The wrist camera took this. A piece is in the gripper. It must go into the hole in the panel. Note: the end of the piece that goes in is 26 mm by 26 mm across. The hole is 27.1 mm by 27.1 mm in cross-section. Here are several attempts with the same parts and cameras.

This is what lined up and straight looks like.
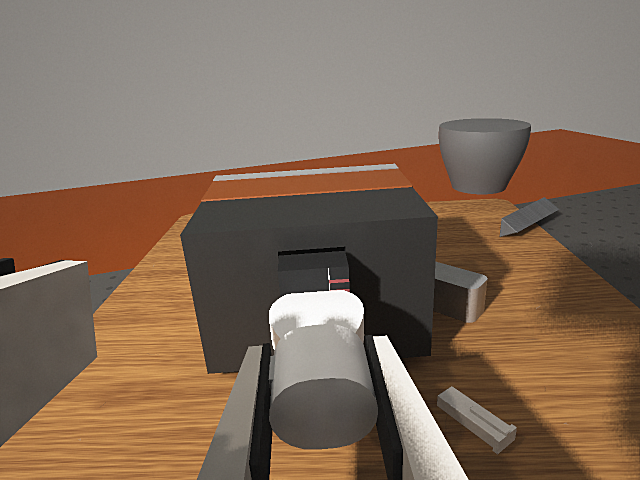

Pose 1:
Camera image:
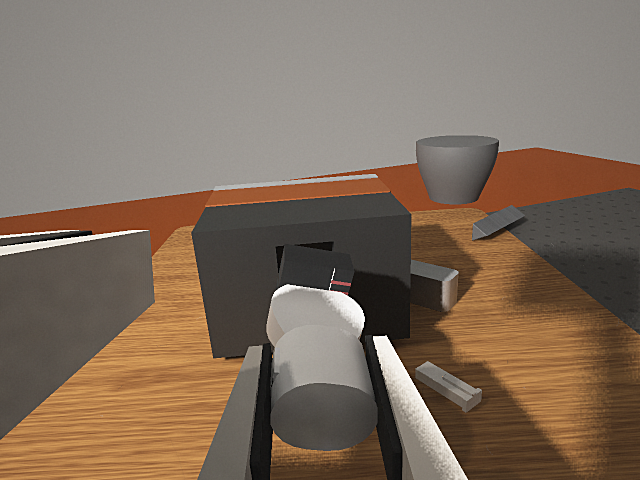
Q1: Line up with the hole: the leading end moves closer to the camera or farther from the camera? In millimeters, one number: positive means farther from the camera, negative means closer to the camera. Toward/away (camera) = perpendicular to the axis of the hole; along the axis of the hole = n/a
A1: 10.5

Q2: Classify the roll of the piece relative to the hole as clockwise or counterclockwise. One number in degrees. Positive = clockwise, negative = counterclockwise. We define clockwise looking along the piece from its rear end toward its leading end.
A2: 15.3

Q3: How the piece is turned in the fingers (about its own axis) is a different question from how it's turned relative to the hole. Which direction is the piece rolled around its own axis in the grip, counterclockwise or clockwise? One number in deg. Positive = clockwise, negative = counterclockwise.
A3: 15.4

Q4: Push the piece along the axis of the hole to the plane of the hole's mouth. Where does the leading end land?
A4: (306, 249)

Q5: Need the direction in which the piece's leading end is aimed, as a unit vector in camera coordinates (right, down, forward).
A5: [-0.08, -0.43, 0.90]

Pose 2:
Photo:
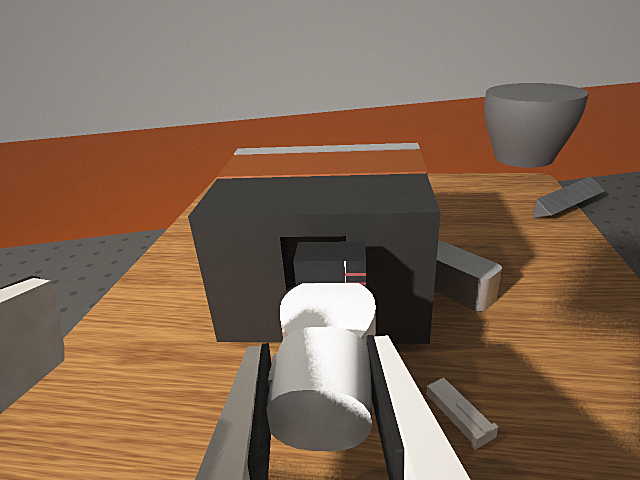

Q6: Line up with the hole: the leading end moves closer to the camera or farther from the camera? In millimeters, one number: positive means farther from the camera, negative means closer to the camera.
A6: 4.4

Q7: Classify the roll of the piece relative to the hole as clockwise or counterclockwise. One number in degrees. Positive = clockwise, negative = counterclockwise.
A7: 0.0

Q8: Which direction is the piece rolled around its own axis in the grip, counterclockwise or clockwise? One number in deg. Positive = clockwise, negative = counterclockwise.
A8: -0.4

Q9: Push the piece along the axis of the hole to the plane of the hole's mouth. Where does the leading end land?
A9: (334, 258)

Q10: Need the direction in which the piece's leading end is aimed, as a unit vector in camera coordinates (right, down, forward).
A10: [0.08, -0.49, 0.87]

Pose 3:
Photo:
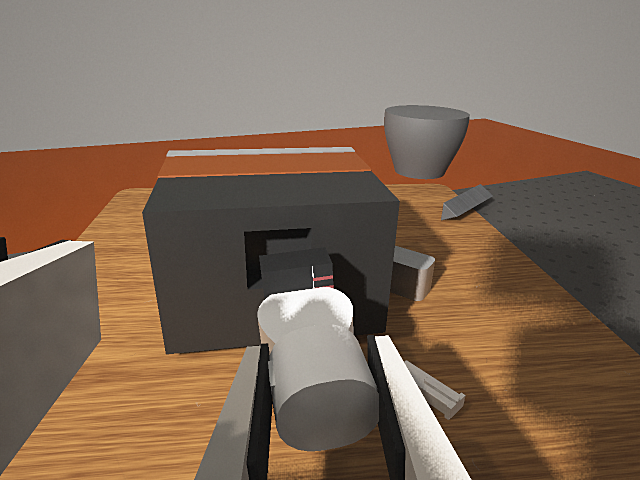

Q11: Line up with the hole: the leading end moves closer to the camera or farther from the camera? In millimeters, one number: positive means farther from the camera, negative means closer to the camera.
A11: -5.5

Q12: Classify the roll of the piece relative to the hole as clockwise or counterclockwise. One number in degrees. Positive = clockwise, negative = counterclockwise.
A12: -4.3

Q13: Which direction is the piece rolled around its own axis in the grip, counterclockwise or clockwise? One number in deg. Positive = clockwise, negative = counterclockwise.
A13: 0.0

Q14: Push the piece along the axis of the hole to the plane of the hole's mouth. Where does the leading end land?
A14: (292, 268)

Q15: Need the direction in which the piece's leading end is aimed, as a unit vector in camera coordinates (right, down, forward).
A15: [-0.18, -0.41, 0.89]

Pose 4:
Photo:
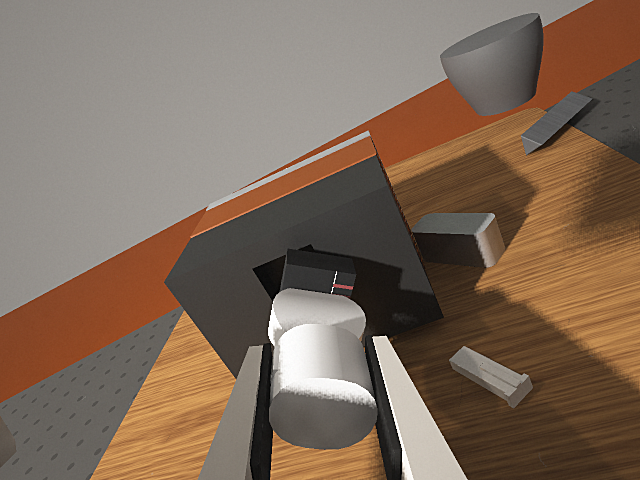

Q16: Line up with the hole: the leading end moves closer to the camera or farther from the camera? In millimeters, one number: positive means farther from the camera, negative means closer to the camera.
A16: 3.8

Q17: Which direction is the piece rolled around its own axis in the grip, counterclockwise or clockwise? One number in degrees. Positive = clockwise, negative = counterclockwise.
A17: 14.4

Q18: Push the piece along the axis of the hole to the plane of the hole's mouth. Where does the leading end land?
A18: (314, 275)

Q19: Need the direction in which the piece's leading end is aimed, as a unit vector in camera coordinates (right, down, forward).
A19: [-0.05, -0.39, 0.92]

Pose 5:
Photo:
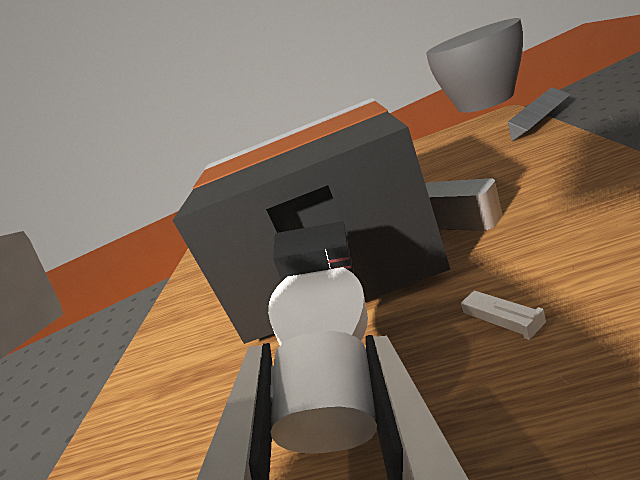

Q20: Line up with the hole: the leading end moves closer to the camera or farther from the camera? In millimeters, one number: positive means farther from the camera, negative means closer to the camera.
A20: -5.0

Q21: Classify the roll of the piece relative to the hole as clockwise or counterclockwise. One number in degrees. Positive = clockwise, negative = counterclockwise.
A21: 9.3

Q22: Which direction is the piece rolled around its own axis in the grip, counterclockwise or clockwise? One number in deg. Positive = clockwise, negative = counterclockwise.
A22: -8.8

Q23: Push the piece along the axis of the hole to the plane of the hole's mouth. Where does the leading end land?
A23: (314, 236)

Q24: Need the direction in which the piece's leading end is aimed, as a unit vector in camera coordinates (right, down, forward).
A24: [-0.04, -0.63, 0.77]

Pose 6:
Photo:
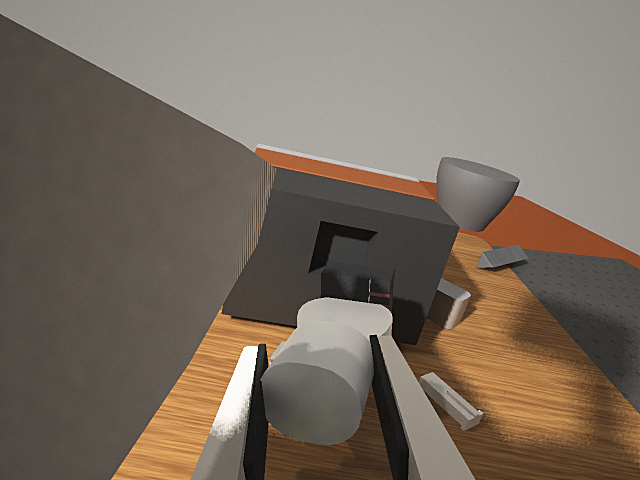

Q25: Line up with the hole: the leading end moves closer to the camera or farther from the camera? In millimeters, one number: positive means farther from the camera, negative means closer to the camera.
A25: -5.7

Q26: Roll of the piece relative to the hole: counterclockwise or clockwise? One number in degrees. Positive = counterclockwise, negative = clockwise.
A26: 12.2

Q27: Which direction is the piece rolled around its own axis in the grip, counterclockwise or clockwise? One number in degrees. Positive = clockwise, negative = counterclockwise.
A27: 5.0

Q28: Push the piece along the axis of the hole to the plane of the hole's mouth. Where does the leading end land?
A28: (352, 261)

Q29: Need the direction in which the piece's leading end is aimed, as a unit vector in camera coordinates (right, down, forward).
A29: [0.27, -0.28, 0.92]
